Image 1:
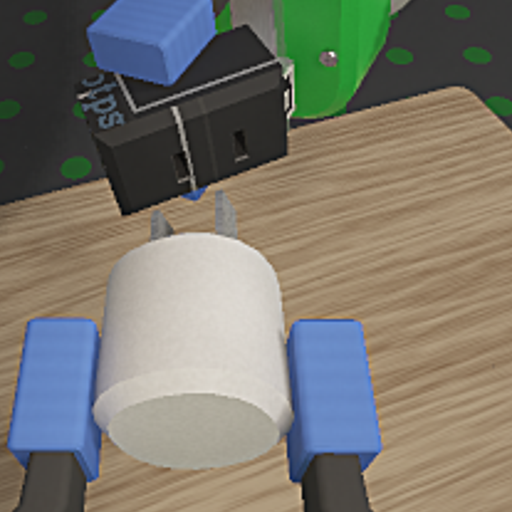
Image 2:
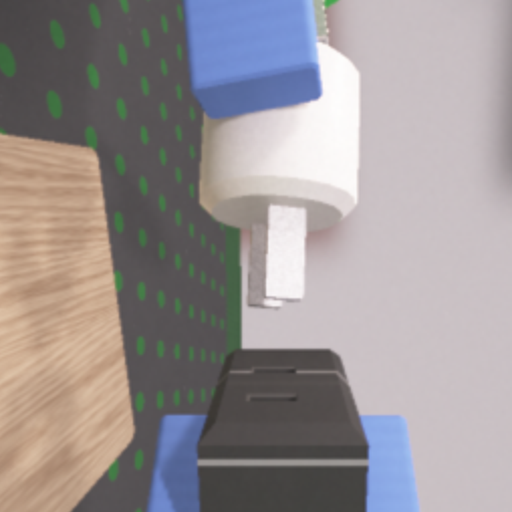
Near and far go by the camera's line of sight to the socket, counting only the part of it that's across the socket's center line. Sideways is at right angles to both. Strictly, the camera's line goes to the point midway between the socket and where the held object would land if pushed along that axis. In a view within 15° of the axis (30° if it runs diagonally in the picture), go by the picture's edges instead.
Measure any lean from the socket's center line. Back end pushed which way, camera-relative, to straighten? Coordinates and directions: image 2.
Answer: Toward the camera.
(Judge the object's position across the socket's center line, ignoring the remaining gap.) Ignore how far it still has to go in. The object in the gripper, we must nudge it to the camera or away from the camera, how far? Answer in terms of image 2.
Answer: To the camera, 8.1 mm.
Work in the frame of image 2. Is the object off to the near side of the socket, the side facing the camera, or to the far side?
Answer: far
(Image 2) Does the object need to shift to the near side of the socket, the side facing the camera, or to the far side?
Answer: near
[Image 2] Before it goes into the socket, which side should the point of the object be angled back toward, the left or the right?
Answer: It should be angled back toward the right.
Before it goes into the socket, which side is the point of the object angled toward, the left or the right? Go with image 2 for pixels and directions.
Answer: It's angled toward the left.
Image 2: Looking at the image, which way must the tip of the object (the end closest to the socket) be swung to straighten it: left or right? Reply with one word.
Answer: right
